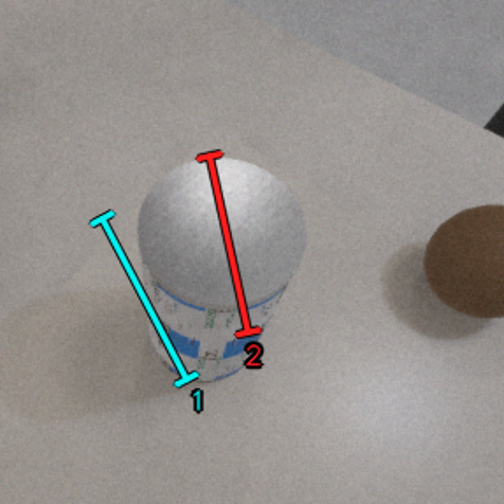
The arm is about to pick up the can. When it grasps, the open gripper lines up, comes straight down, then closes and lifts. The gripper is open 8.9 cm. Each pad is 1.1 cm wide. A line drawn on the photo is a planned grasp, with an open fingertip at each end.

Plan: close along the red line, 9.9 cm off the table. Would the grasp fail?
No
